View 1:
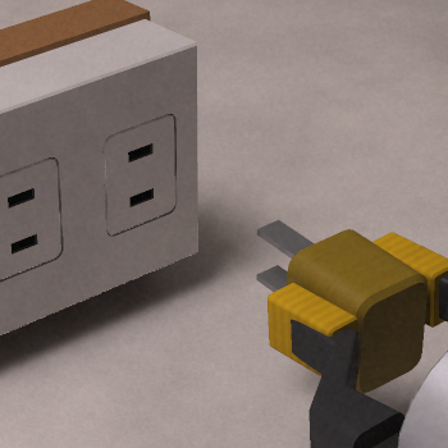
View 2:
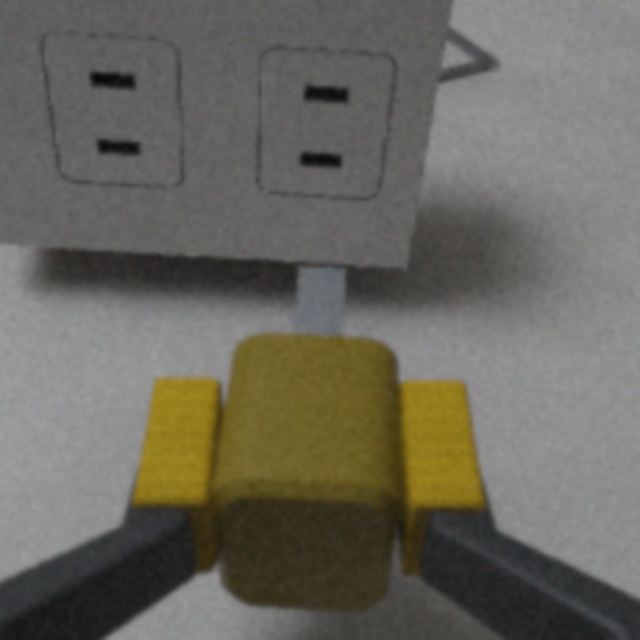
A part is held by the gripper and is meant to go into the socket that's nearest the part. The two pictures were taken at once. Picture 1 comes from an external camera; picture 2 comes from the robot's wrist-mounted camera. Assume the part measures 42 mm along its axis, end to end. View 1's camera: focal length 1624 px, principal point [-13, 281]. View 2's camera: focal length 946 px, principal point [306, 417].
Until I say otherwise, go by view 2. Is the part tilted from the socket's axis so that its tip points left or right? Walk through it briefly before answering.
Tip at [321, 303]
30 mm back along its center line: [309, 473]
If it were straight, that would be at [322, 464]
The difference has a component of 12.5 px left
At about 8.27 px/mm, that's 12.5 / 8.27 = 1.5 mm
Its tail end leans asin(1.5 / 30) = 3° that way, so its tip points right
Final answer: right

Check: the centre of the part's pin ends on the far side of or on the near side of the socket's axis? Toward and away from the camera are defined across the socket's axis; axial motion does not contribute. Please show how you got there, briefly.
View 2: tip at [321, 303], socket at [323, 128]
View 1: tip at [266, 249], socket at [141, 175]
Let g be the gap along the axis, d the offset away from view 2's camera, and s the offset to the right in view 2
s ≈ -0.3 mm
In view 2 it looks 23.8 mm out along the axis: 0.49 g + 0.87 d = 23.8
In view 1 it looks 33.5 mm out along the axis: 0.71 g + 0.5 d + 0.5 s = 33.5
Solving: g = 46.6 mm, d = 1.1 mm
Final answer: far side

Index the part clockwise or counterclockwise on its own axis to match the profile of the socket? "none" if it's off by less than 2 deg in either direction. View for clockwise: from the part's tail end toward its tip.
clockwise

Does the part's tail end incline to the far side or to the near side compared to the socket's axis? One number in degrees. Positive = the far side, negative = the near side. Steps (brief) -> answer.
If it were straight, the part would be seen about 40° from end-on
It's seen about 43° from end-on
Its tail end leans 43 - 40 = 3° to the far side, so its tip points to the near side
Final answer: 3

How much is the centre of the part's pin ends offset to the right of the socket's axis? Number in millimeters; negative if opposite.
-0.3
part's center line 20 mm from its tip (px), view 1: [324, 289]
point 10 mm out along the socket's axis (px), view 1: [166, 189]
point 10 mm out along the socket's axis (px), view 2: [323, 158]
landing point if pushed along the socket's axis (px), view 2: [321, 132]
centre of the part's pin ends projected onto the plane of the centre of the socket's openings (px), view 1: [140, 178]

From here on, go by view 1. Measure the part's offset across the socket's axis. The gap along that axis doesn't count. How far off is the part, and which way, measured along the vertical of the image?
0.8 mm toward the bottom
